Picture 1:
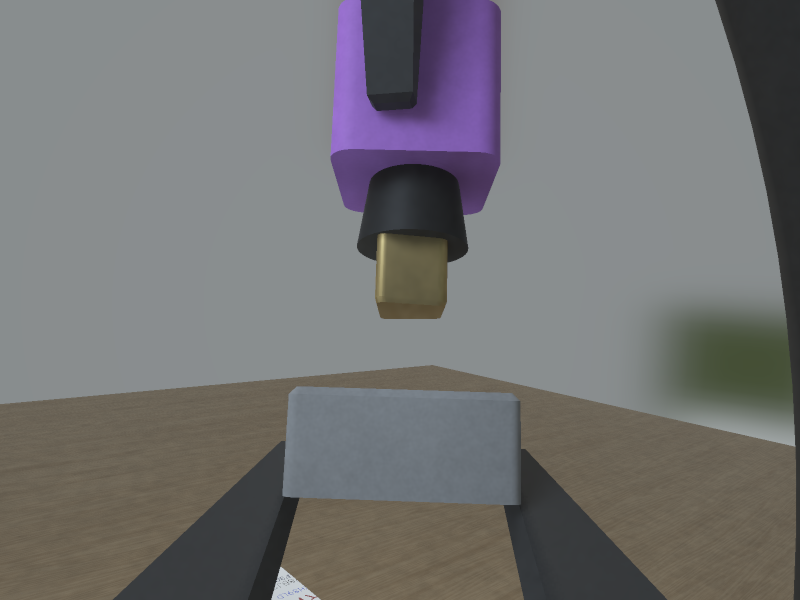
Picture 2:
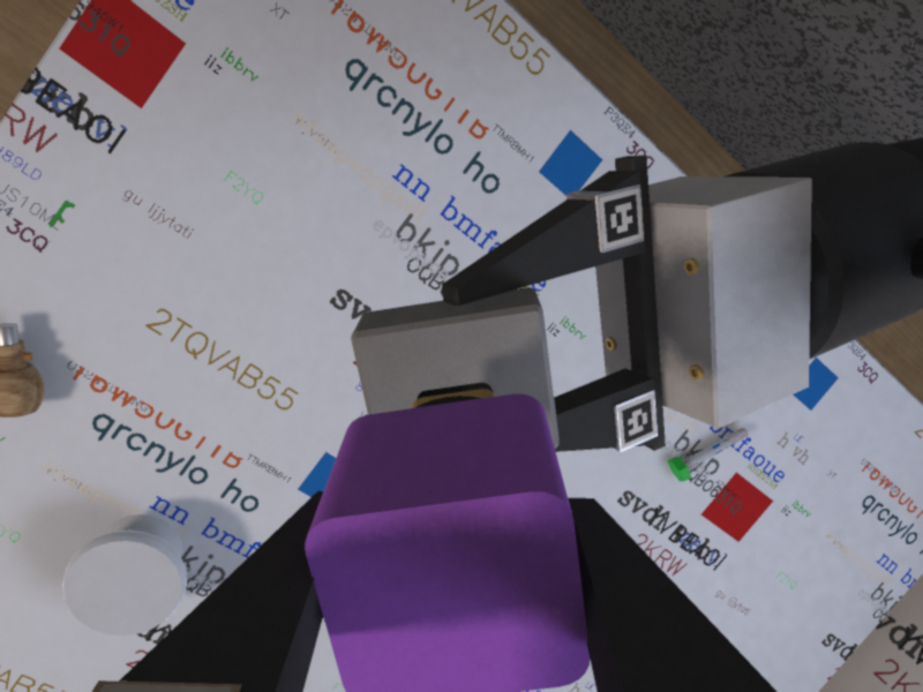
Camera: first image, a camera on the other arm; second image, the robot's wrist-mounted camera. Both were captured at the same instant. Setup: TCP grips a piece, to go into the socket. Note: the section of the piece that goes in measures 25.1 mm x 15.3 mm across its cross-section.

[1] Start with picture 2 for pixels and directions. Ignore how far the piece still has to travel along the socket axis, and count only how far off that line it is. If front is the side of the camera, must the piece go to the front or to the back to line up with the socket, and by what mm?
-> To the back, 6.4 mm.
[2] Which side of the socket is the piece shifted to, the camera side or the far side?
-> The camera side, 6.4 mm.
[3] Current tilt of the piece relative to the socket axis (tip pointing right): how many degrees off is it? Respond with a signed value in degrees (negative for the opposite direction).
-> 0
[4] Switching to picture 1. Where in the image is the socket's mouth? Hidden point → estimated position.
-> (380, 392)
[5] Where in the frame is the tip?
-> (410, 312)
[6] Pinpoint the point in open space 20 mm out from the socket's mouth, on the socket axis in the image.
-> (383, 304)
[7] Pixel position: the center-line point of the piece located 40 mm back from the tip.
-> (415, 147)
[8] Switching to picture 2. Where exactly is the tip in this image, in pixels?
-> (457, 420)
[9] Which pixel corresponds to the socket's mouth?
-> (457, 412)
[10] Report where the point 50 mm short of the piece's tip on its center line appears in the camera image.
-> (453, 546)
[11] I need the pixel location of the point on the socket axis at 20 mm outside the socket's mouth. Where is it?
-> (456, 447)
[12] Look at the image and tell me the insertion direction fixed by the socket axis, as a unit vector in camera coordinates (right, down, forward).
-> [0.01, -0.34, 0.94]
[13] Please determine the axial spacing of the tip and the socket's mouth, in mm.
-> 18.2 mm
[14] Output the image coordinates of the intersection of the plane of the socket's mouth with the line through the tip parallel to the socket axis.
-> (457, 391)
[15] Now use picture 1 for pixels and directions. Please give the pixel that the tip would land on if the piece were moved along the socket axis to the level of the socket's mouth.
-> (408, 392)
